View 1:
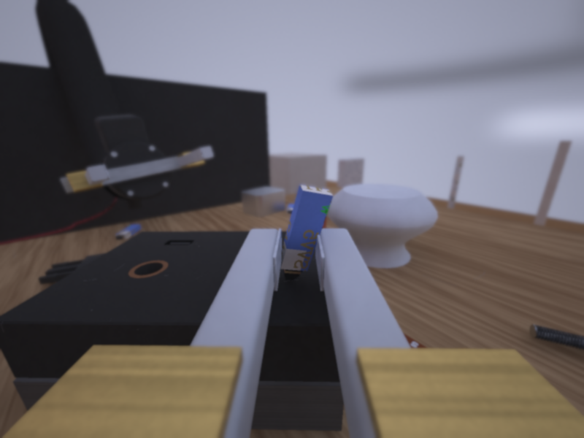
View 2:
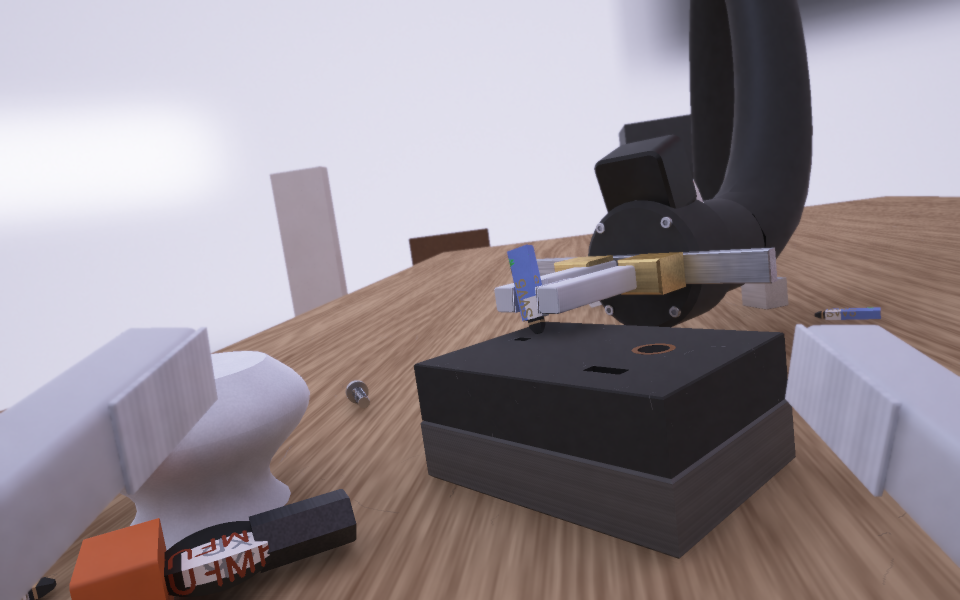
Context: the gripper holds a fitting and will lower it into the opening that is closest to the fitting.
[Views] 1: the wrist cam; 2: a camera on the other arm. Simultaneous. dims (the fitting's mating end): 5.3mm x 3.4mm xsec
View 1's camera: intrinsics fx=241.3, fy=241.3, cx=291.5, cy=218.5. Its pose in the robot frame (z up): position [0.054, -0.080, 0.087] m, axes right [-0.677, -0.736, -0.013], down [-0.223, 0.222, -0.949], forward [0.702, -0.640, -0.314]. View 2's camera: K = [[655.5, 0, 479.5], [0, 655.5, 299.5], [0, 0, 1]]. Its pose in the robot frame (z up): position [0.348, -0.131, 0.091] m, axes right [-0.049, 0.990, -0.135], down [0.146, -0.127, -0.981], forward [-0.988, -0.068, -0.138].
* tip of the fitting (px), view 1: (288, 278)
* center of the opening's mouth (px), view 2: (522, 339)
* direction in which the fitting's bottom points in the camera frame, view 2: [0.21, 0.97, -0.14]
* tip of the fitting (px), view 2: (539, 333)
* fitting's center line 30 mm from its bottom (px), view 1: (313, 199)
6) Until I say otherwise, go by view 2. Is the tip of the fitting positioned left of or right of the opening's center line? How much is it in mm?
right, 6.4 mm
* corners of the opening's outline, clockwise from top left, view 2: (512, 340), (520, 337), (532, 338), (524, 341)
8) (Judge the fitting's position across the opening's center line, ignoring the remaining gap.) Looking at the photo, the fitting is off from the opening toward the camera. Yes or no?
No
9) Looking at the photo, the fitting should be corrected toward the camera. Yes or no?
Yes
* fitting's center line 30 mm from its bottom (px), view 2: (521, 256)
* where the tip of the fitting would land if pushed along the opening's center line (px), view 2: (539, 334)
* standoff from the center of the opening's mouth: 0.6 mm
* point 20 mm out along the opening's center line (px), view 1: (293, 217)
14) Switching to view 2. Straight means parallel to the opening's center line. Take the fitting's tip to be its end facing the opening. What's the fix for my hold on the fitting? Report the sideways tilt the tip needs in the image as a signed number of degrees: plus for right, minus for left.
-5°
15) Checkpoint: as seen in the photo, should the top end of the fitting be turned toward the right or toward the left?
right
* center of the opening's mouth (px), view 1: (294, 268)
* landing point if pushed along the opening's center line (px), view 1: (288, 279)
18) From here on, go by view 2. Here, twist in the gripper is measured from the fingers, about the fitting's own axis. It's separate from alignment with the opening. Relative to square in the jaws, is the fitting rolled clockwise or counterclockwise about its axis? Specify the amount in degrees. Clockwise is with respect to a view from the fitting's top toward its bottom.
counterclockwise, 11°
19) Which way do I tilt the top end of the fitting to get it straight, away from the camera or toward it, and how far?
Toward the camera, 16 degrees
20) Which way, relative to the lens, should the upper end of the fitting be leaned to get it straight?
Toward the lens
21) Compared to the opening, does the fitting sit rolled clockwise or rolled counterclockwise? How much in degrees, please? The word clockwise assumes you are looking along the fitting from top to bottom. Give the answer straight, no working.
counterclockwise, 12°
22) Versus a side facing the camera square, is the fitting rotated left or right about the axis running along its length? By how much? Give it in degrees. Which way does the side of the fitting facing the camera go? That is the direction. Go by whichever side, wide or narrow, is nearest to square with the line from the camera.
Can't tell exactly from this view: somewhere between 45° left and 12° left. I'd look again from closer, or from another side.
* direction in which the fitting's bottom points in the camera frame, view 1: [-0.24, 0.87, 0.43]
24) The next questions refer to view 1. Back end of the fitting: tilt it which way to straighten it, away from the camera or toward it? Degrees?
Away from the camera, 8°
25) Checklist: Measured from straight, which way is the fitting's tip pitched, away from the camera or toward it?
The tip is pitched 8° away from the camera.
